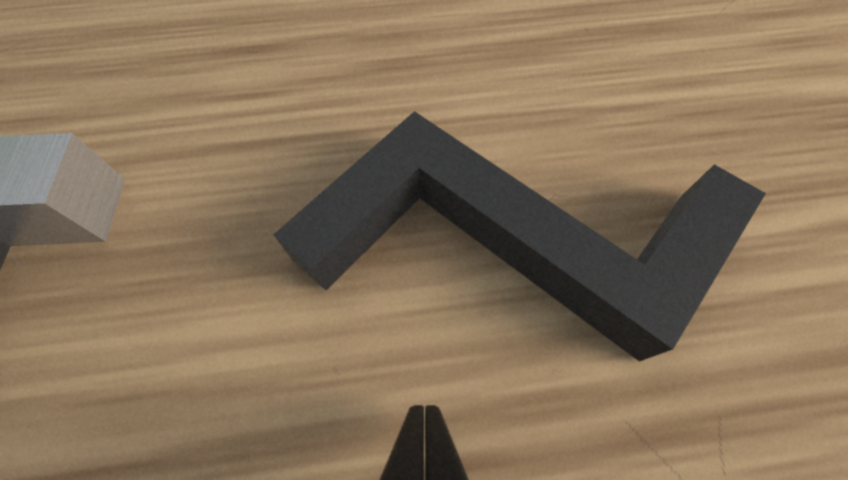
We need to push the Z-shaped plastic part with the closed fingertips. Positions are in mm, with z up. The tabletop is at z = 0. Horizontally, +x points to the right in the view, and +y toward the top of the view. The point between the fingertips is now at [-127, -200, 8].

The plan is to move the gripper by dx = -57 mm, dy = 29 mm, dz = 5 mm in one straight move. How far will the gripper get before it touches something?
All the way
